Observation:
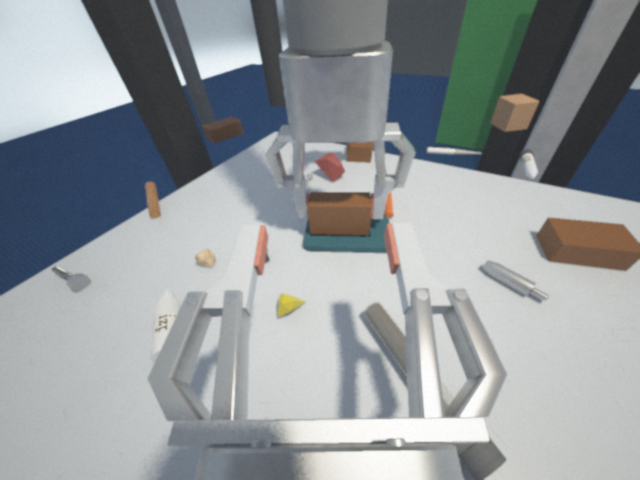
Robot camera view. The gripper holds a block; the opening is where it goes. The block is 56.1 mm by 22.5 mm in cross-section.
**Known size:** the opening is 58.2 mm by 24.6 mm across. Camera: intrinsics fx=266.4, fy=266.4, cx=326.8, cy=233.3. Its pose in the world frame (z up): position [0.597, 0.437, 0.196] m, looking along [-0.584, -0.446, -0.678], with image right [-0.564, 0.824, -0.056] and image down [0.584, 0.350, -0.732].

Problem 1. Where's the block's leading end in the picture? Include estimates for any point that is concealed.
[340, 227]
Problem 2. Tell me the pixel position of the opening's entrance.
[340, 227]
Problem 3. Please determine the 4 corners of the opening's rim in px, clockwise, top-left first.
[313, 219], [369, 220], [370, 236], [310, 235]
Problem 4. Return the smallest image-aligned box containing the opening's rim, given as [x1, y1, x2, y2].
[310, 219, 370, 236]
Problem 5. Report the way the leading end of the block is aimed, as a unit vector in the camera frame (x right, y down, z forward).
[0.05, 0.74, 0.67]
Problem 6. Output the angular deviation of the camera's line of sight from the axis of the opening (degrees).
48 degrees
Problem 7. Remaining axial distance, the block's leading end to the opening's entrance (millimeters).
1.2 mm
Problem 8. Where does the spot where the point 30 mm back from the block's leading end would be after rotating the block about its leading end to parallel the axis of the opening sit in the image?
[339, 202]
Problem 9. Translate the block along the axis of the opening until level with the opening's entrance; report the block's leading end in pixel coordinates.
[340, 228]
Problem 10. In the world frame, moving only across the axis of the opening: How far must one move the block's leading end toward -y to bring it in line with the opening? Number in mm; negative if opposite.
+0.1
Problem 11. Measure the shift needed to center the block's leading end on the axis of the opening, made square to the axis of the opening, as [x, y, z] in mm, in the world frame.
[-0.6, -0.1, 0.0]
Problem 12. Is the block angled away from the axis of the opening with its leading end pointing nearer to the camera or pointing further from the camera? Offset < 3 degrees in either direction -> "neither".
neither
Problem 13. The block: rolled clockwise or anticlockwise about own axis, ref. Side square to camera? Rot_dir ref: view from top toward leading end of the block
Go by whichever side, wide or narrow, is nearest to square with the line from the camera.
clockwise
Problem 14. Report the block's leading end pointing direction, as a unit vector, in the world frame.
[0.01, 0.00, -1.00]
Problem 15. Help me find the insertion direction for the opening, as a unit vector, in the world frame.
[0.00, 0.00, -1.00]
